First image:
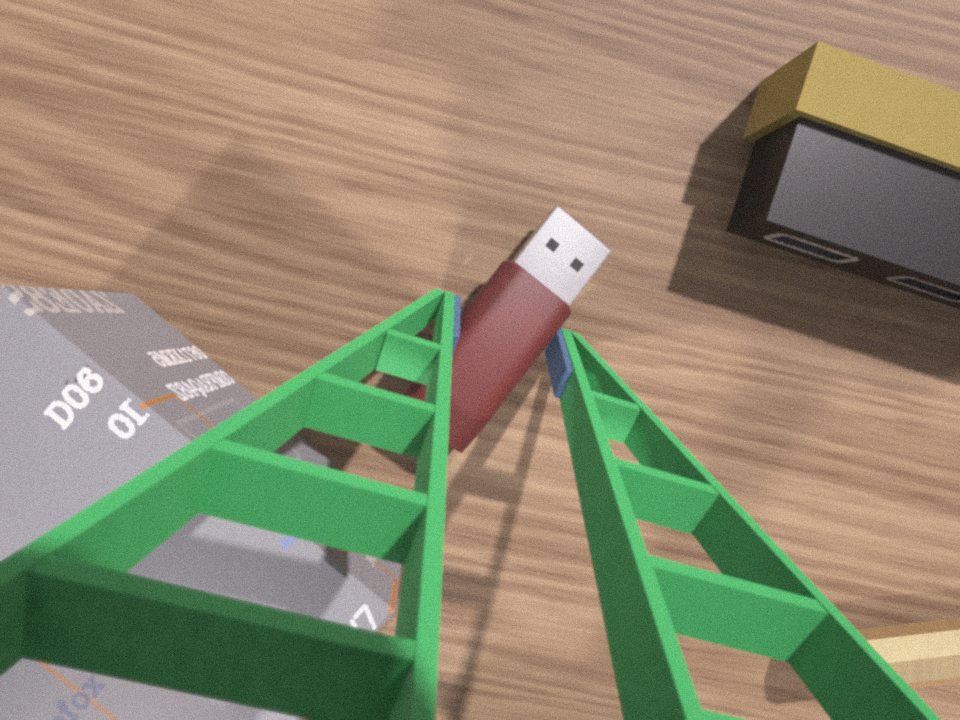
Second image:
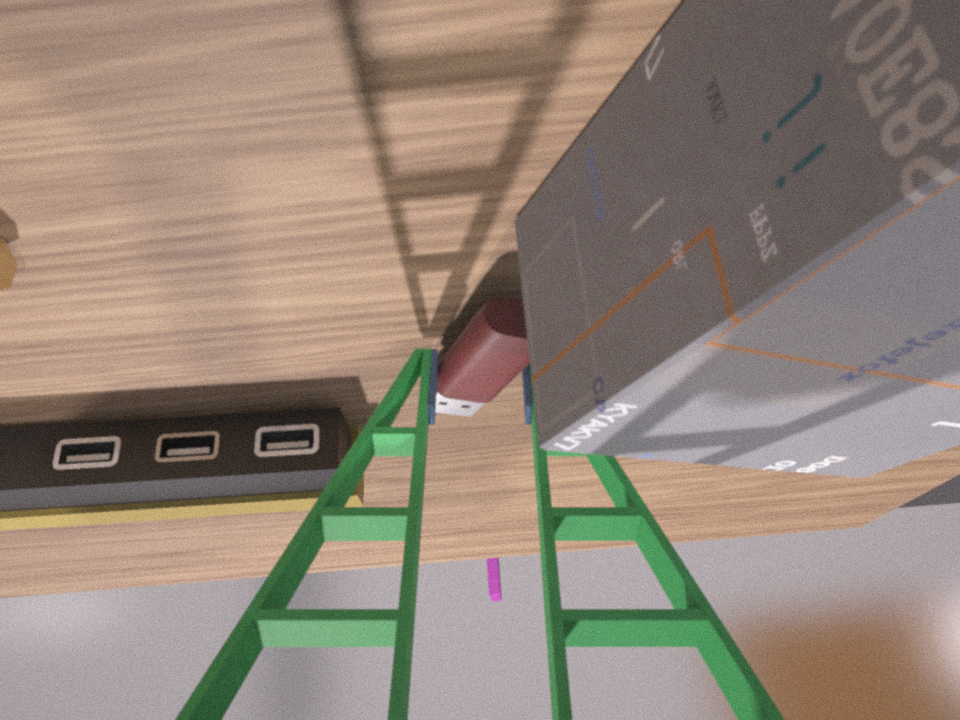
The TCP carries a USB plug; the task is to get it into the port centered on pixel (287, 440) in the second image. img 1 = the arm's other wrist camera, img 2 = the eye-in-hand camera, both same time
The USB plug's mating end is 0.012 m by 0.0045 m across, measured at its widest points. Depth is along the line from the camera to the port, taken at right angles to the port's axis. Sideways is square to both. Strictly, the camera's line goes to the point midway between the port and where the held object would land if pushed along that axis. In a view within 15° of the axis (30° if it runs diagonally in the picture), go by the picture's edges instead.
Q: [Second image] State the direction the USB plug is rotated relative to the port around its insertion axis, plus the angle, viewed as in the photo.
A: clockwise, 4°
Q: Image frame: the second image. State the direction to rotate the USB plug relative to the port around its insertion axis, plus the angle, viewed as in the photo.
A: counterclockwise, 4°
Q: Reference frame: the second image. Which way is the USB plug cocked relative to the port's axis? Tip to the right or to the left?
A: Left
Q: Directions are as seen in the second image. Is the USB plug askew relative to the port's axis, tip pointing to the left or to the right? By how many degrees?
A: 18° left
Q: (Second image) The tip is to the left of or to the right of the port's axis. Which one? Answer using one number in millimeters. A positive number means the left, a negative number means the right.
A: -37
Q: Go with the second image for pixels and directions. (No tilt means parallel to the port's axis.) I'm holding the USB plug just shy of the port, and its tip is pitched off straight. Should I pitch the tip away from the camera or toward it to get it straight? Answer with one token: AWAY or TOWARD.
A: TOWARD
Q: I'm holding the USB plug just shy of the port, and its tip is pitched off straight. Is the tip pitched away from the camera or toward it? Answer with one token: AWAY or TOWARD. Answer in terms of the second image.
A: AWAY
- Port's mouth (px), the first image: [810, 248]
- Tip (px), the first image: [581, 229]
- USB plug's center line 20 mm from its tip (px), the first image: [510, 322]
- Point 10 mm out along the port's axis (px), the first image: [791, 304]
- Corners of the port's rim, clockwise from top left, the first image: [769, 238], [784, 235], [852, 258], [835, 260]
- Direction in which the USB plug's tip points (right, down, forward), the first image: [0.61, -0.79, 0.02]
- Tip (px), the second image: [446, 404]
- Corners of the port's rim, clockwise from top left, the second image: [260, 431], [314, 428], [313, 448], [259, 452]
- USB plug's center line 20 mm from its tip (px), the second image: [477, 369]
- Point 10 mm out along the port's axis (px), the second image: [276, 425]
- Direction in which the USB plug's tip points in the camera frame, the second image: [-0.35, 0.41, 0.84]
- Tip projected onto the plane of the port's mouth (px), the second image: [448, 418]
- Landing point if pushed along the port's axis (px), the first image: [596, 181]
